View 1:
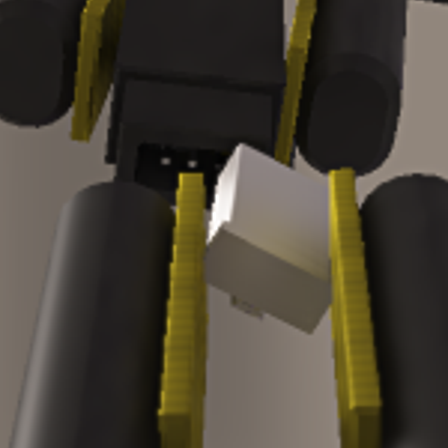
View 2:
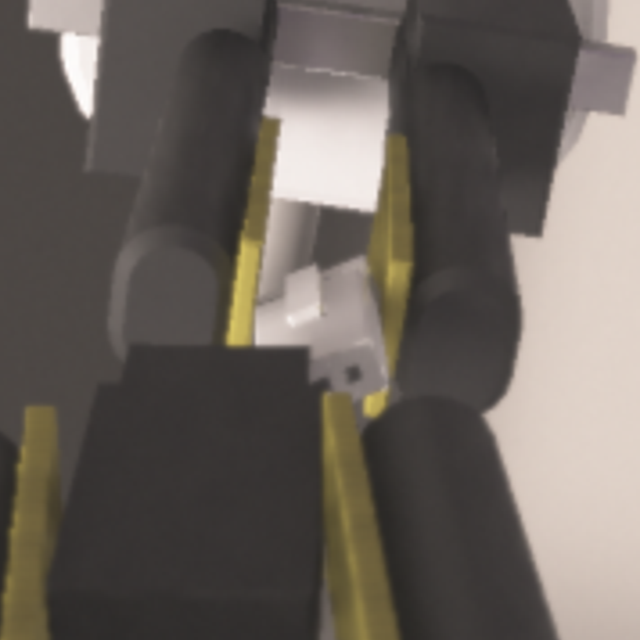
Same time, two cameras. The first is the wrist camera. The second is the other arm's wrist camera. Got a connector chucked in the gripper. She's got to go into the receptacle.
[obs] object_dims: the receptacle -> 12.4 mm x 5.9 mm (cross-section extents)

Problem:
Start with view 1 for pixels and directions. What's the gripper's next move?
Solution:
Swing the connector's rear end 3 deg right and 7 deg to the far side, pivoting on its tip. Roll it 22 deg counterclockwise, as seen from its rear end. Move the connector 9.4 mm left and 0.7 mm to the near side. Then push it straight in.
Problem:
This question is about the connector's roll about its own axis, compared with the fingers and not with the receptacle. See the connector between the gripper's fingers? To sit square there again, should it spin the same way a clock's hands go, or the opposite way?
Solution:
It should spin the opposite way to a clock's hands, by 30°.
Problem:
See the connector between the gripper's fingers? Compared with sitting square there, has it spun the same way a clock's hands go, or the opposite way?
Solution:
It has spun the same way as a clock's hands, by 30°.
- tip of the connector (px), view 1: (275, 185)
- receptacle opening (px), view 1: (191, 170)
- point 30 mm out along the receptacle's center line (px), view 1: (180, 328)
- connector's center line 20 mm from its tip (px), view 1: (268, 267)
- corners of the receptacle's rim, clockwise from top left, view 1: (138, 141), (250, 153), (243, 198), (132, 187)
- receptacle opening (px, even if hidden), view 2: (222, 391)
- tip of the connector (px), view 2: (323, 385)
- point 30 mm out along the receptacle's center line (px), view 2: (241, 258)
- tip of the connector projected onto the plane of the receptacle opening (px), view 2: (322, 394)
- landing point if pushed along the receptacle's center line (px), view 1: (275, 177)
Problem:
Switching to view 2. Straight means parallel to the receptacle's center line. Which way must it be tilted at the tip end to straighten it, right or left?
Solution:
left
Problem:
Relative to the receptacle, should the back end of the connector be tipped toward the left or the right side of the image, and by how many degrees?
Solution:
Toward the right side, 3 degrees
